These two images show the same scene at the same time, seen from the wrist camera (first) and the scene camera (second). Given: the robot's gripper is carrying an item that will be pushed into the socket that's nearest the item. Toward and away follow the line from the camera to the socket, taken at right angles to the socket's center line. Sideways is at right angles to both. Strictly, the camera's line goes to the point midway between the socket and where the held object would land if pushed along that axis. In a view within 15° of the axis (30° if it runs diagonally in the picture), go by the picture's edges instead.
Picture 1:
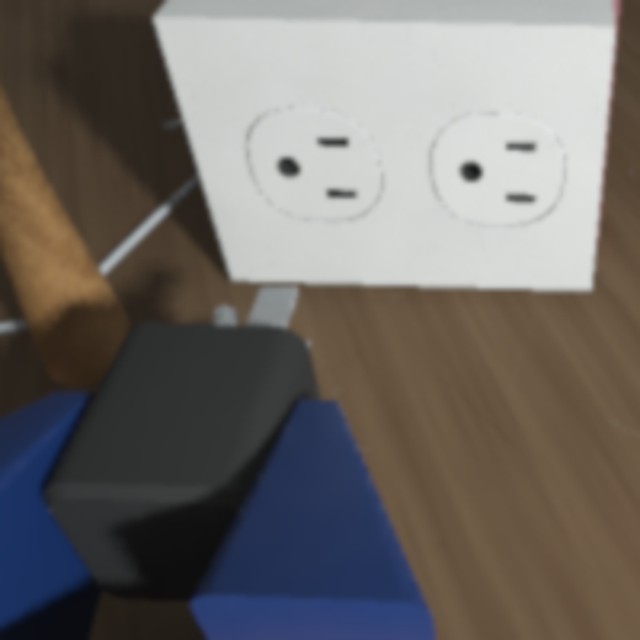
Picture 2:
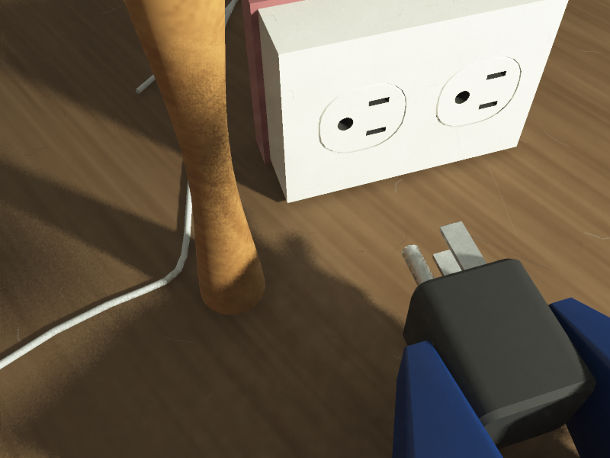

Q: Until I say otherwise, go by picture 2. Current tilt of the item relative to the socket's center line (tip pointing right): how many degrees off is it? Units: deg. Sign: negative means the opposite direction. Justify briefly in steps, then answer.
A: Tip at (428, 243)
50 mm back along its center line: (519, 412)
If it were straight, that would be at (519, 412)
The difference has a component of 0.4 px right
At about 4.46 px/mm, that's 0.4 / 4.46 = 0.1 mm
Its back end leans asin(0.1 / 50) = 0° that way
So: 0

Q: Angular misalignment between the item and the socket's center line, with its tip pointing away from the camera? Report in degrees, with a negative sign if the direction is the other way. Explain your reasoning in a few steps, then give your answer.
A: If it were straight, the item would be seen about 60° from end-on
It's seen about 60° from end-on
Its back end leans 60 - 60 = 0°
So: 0
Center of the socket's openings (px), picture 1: (314, 168)
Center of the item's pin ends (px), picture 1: (259, 315)
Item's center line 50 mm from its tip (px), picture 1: (176, 537)
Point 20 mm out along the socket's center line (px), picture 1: (295, 218)
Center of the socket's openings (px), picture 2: (362, 120)
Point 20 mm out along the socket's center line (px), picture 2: (385, 163)
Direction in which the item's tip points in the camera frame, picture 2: [-0.30, -0.75, 0.59]
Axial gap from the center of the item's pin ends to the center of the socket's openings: 51.8 mm
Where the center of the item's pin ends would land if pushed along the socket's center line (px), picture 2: (362, 120)
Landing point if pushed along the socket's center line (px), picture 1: (314, 168)
